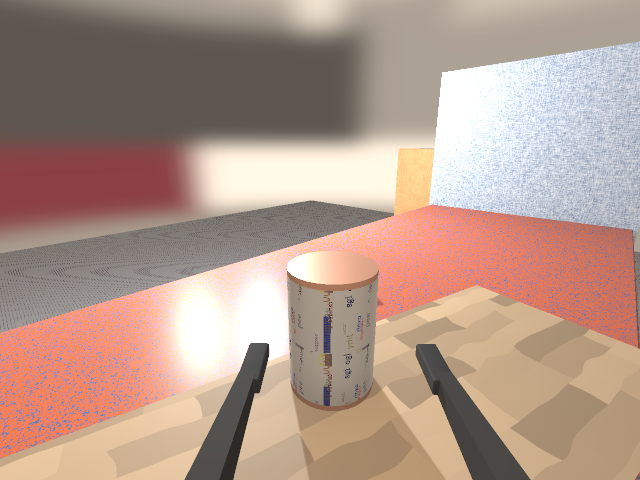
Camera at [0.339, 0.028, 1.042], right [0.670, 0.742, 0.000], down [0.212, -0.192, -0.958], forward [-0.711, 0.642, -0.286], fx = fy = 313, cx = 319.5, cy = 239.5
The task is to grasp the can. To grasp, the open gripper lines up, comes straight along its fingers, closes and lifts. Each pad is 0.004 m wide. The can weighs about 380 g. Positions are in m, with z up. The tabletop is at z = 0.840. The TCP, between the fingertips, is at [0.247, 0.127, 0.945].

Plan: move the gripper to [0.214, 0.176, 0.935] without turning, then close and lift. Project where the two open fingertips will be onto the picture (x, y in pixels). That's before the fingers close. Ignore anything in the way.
[304, 309] and [411, 309]

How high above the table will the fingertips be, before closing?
0.095 m

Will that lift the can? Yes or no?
No
